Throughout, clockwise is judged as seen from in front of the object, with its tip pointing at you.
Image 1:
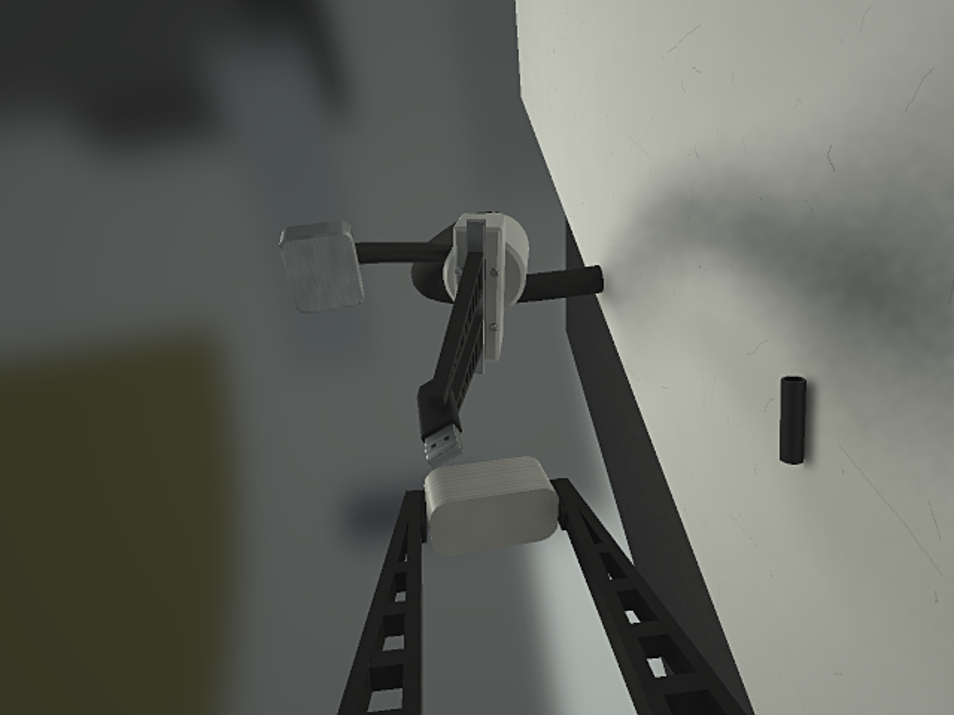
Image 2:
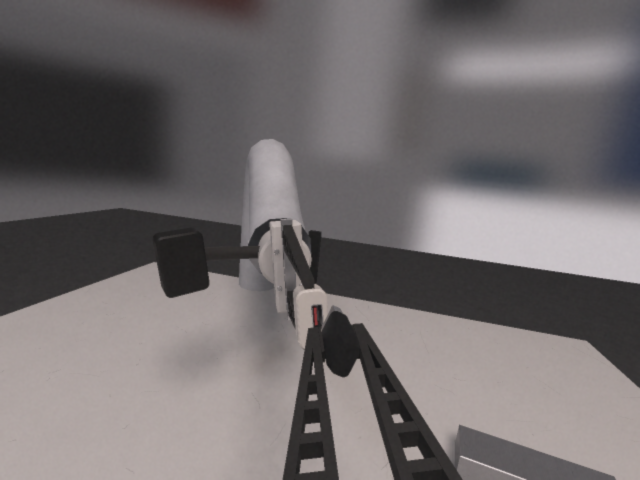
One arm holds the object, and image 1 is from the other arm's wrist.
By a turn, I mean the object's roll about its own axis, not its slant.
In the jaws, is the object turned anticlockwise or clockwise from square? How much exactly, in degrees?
anticlockwise, 30 deg
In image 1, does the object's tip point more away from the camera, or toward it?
toward
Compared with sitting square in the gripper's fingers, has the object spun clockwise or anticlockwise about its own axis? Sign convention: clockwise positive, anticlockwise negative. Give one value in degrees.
-30
